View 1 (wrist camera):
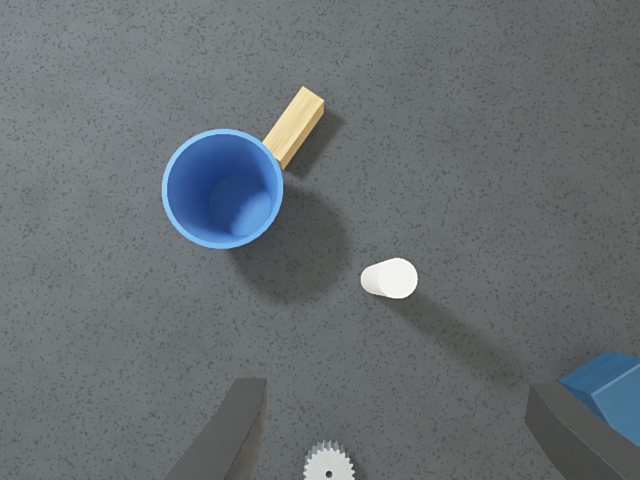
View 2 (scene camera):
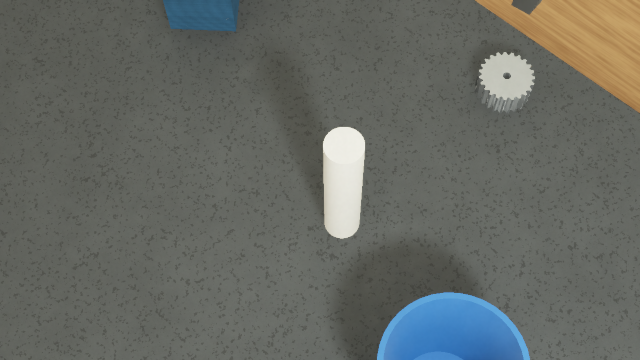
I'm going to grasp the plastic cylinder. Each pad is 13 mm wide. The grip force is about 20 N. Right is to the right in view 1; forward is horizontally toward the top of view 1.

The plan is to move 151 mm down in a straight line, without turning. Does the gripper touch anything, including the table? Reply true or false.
false
